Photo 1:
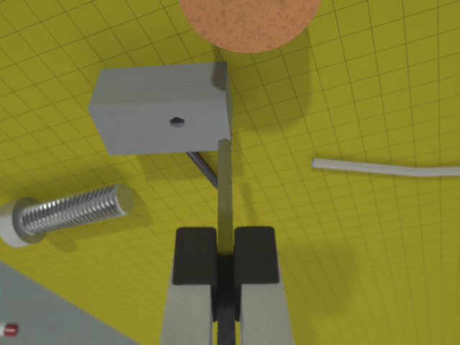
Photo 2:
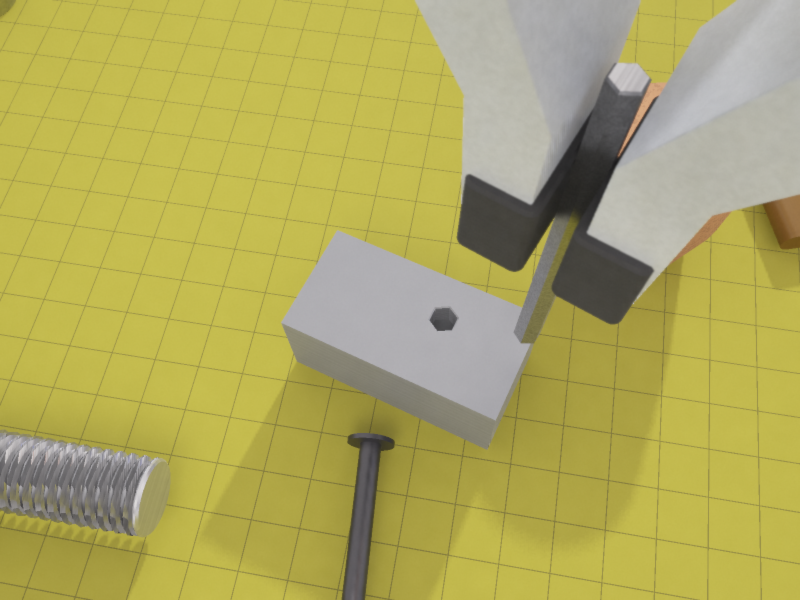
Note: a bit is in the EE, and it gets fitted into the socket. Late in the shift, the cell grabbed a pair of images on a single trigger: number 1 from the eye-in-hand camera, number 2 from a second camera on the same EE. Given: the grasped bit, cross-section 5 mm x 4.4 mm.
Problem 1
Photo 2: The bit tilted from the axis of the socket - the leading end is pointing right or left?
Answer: left

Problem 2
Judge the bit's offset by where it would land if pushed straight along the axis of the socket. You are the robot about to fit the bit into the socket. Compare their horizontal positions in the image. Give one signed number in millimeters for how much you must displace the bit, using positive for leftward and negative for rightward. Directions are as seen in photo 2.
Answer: +16.4 mm

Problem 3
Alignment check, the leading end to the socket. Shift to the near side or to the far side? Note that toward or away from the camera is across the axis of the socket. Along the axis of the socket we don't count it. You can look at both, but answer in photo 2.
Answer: far side

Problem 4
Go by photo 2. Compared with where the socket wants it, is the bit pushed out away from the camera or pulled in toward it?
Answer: Pulled in
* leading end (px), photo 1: (224, 142)
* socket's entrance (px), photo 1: (177, 123)
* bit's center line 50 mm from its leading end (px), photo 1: (225, 281)
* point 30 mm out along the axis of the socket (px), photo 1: (167, 190)
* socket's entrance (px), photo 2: (443, 318)
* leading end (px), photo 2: (526, 333)
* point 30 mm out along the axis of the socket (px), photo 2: (447, 246)
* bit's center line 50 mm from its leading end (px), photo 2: (585, 185)
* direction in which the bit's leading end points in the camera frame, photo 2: [-0.01, 0.42, 0.91]
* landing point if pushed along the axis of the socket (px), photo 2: (520, 353)
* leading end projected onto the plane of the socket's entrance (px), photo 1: (225, 121)
